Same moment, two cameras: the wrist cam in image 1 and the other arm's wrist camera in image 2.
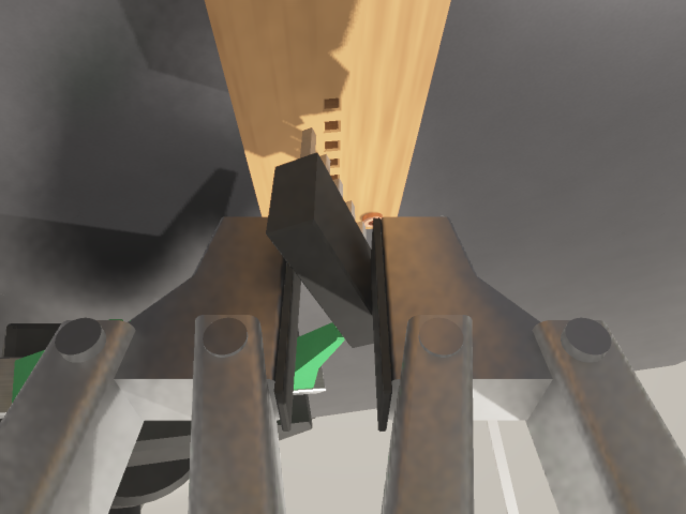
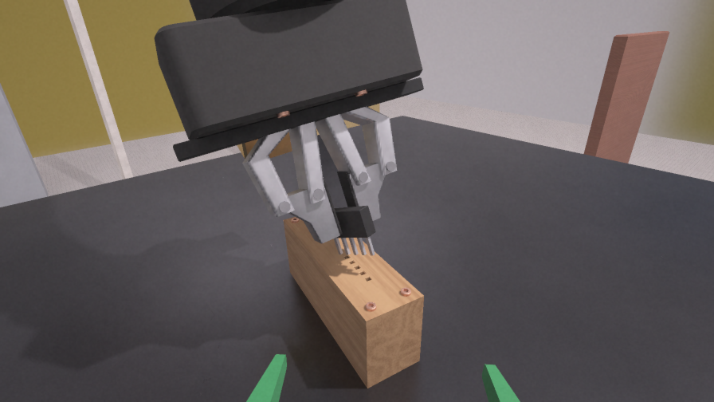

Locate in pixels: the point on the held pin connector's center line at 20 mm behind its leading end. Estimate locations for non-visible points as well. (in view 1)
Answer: [335, 280]

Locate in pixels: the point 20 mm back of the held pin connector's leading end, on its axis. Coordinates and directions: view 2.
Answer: [343, 214]

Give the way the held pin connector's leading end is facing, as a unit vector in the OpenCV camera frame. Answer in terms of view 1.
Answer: [0.00, -0.74, 0.67]

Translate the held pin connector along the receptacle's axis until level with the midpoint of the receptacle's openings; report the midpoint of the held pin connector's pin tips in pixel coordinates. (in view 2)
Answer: [356, 267]

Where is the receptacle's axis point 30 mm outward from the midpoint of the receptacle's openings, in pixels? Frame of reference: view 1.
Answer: [355, 320]

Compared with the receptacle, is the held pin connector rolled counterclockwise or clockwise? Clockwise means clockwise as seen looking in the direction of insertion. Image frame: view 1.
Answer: Counterclockwise

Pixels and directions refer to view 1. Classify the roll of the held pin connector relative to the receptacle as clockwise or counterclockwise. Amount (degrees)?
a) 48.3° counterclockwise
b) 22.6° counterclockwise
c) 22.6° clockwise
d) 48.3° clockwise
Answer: b

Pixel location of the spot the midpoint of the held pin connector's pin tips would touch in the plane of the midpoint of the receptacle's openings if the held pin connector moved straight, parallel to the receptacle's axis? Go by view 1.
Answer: [331, 145]

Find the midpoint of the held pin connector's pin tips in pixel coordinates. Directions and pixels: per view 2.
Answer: [356, 254]

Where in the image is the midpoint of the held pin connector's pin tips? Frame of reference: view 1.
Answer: [336, 182]

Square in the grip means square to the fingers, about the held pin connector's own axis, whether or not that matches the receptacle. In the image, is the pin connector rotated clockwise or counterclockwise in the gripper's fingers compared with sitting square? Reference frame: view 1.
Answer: counterclockwise

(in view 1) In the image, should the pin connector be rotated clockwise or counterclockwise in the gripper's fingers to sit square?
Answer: clockwise

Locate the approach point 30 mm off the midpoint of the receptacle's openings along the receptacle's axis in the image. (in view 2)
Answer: [355, 211]

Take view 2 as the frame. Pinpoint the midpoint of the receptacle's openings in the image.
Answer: [356, 267]

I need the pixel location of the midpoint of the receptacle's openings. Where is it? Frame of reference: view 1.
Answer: [331, 146]

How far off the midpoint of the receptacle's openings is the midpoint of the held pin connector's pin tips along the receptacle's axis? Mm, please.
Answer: 7.3 mm

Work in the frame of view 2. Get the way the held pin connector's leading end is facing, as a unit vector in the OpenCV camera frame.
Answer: [0.29, 0.93, 0.21]

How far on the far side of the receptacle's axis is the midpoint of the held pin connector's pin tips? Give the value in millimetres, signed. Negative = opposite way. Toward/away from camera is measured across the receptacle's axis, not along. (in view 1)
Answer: -0.3

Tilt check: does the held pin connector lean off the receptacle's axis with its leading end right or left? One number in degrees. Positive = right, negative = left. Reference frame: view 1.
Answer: 5.5

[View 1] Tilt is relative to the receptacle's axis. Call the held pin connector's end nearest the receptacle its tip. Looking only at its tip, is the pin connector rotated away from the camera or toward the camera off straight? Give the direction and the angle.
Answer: Away from the camera, 19.1°

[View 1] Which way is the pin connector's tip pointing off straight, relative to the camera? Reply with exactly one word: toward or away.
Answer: away

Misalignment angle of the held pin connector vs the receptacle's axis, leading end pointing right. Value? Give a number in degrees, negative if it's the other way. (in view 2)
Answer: 14.9

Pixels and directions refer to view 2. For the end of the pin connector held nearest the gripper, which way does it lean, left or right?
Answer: left

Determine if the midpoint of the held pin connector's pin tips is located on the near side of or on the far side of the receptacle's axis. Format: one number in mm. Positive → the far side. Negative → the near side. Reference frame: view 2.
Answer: 0.2
